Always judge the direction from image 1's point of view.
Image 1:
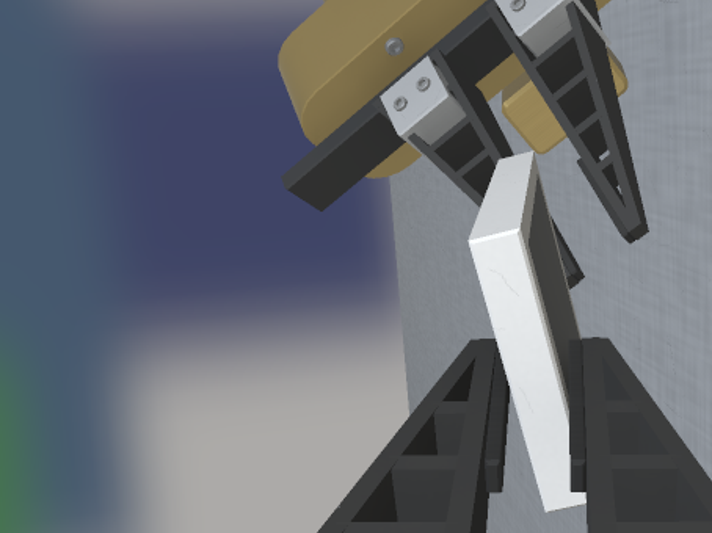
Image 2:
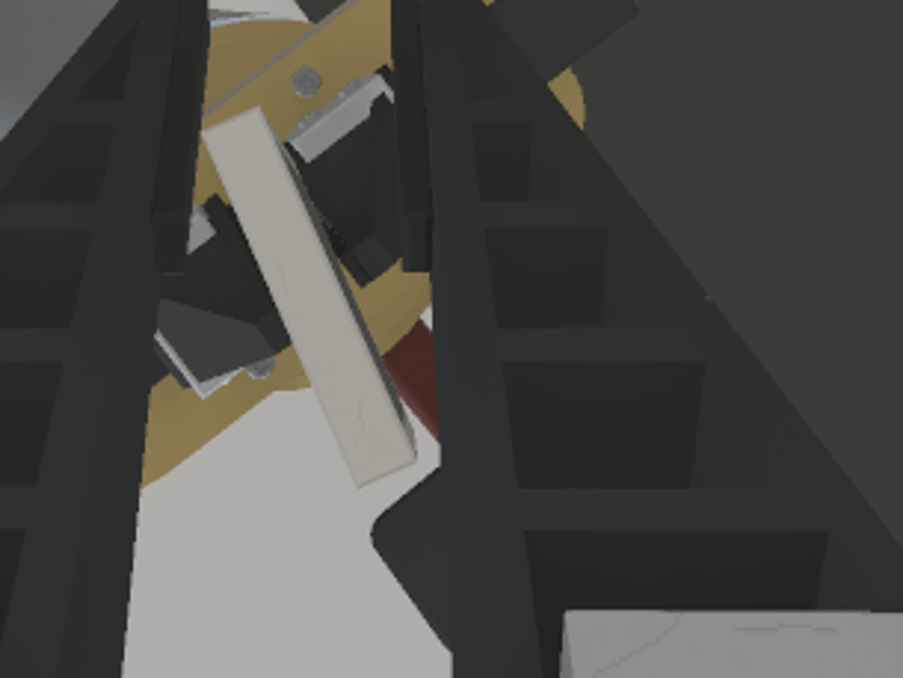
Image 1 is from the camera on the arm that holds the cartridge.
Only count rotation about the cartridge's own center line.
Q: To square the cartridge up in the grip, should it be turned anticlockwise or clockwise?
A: Clockwise
